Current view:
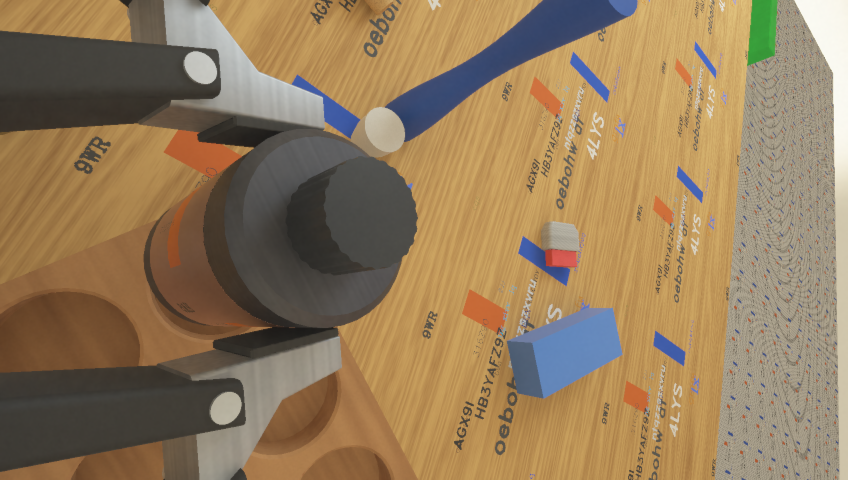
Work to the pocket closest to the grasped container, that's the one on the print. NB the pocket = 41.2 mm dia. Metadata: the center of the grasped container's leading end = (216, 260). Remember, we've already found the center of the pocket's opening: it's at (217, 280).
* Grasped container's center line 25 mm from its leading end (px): (253, 248)
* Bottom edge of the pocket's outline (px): (216, 340)
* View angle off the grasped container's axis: 19°
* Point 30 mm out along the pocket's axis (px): (223, 282)
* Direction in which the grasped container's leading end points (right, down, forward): [-0.67, 0.13, 0.73]
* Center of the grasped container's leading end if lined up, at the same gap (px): (226, 283)
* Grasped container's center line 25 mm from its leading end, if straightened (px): (223, 257)
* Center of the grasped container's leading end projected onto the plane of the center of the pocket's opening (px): (210, 262)
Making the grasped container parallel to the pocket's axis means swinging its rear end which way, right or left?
Left
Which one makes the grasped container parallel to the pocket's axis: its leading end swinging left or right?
Right
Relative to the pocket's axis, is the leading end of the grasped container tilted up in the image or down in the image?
Down
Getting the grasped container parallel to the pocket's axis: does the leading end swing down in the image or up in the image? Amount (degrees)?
Up, 5°
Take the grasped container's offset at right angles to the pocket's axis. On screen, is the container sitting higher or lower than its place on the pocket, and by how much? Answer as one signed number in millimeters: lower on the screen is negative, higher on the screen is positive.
+6.4 mm
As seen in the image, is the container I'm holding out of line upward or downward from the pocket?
upward
